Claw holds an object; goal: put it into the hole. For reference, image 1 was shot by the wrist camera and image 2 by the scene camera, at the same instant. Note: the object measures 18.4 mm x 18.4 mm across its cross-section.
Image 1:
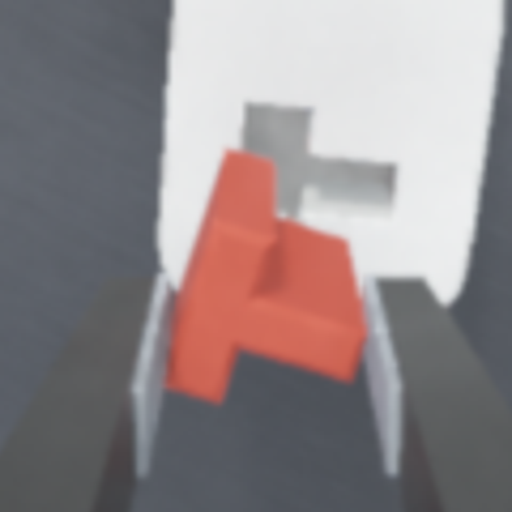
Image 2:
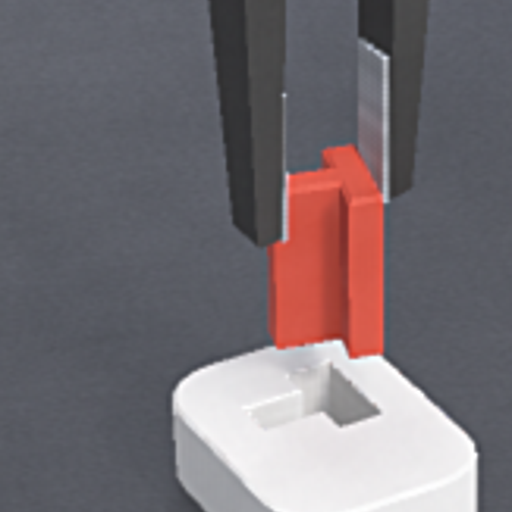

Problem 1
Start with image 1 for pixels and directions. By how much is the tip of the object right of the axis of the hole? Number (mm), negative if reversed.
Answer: -5.6
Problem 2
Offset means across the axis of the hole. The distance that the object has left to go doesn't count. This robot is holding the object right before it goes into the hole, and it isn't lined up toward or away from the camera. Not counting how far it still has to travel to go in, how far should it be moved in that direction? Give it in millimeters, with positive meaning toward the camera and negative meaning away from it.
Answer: +2.7 mm
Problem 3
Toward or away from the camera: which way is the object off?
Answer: Away from the camera
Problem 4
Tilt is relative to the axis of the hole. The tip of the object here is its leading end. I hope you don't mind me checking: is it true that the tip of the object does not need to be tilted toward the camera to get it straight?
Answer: No
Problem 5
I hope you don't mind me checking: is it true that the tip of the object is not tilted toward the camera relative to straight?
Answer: Yes
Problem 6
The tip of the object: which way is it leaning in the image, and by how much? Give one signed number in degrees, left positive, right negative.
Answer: 2°
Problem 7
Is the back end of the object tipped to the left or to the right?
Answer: right
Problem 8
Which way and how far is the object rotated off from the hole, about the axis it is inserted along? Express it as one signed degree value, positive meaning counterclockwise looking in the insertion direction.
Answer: -13°
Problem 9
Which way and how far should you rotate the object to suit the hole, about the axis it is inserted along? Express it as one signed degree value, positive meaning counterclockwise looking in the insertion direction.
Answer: +13°
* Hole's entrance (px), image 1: [316, 186]
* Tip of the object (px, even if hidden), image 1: [272, 234]
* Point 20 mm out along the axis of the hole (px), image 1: [318, 242]
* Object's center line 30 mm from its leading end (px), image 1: [273, 314]
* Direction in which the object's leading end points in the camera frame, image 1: [0.00, -0.24, 0.97]
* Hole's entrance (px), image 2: [305, 402]
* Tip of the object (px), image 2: [321, 336]
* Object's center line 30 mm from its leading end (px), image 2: [320, 202]
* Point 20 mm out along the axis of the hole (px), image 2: [301, 309]
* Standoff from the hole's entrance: 11.0 mm
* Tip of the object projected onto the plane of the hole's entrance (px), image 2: [323, 386]
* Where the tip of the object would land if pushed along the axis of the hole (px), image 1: [274, 204]
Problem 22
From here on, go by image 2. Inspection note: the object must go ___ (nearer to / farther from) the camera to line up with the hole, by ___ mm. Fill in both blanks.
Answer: Nearer to, 5.2 mm
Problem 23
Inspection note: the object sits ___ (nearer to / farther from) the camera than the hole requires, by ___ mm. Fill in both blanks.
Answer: Farther from, 5.2 mm
